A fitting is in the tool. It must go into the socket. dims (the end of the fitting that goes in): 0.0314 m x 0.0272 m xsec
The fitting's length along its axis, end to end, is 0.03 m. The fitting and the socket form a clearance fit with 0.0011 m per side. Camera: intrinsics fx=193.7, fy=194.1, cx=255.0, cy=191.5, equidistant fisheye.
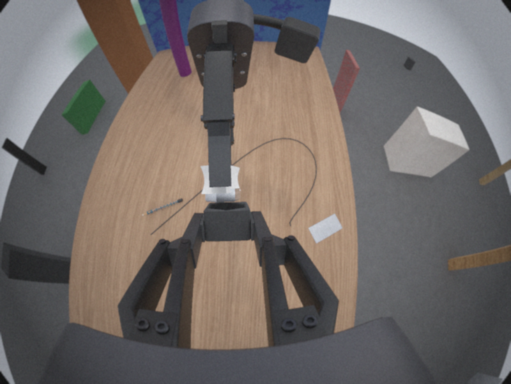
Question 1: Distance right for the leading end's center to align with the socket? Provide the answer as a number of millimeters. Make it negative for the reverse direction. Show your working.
Leading end at [223, 200], socket at [227, 205]
Gap along the axis ≈ 3.2 mm
Pushed straight in, it lands at [223, 204]
Its miss has a component of 3.9 px left
Scale that way ≈ 1.15 px/mm
Offset = 3.9 / 1.15 = 3.4 mm
Final answer: +3.4

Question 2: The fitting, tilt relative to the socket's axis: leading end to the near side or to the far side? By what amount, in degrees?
near side, 4°

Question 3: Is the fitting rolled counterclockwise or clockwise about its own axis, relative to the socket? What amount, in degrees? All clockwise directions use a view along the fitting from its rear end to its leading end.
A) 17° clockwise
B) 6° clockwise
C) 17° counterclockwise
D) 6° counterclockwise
A

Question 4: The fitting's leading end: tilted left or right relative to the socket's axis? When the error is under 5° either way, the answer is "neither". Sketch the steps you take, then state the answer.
Leading end at [223, 200]
10 mm back along its center line: [222, 189]
If it were straight, that would be at [222, 189]
The difference has a component of 0.1 px left
At about 1.13 px/mm, that's 0.1 / 1.13 = 0.1 mm
Its rear end leans asin(0.1 / 10) = 1° that way, so its leading end points right
Final answer: neither

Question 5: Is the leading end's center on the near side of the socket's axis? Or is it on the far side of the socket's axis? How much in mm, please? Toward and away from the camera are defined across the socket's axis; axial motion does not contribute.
Can't tell exactly from this view: probably between 9.0 mm to the near side and 11.0 mm to the far side. I'd look again from closer, or from another side.
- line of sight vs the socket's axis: 80°
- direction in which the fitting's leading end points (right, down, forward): [0.04, 1.00, 0.05]
